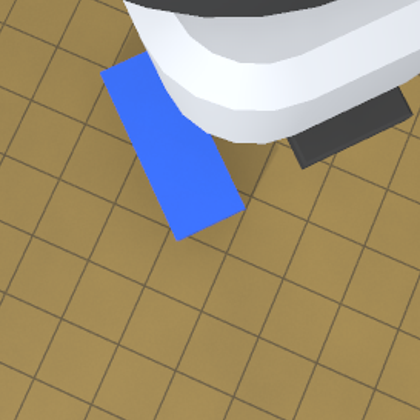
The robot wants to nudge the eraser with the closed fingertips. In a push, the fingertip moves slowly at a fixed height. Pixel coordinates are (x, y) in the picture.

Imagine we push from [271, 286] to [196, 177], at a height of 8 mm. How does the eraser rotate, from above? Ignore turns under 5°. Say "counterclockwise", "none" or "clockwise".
none

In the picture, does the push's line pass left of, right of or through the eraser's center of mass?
Through it

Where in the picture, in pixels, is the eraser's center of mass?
[173, 142]

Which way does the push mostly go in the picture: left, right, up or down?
up
